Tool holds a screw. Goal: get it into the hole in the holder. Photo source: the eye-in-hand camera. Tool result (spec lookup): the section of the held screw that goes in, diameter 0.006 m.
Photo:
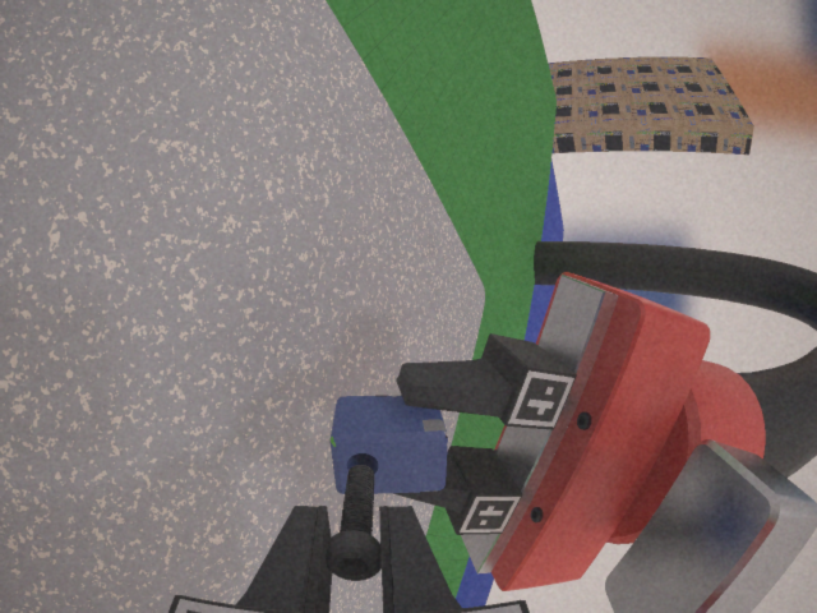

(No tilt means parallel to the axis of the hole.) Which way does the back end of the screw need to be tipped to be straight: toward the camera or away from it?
The back end needs to be tipped away from the camera.
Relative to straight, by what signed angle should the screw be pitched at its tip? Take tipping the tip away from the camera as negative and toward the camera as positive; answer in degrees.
+2°
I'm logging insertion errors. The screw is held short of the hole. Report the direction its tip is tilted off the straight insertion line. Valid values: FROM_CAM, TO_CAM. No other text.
FROM_CAM
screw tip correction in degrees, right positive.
-2
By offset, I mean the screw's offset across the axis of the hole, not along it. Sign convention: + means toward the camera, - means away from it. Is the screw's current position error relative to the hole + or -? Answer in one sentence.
The error is +.
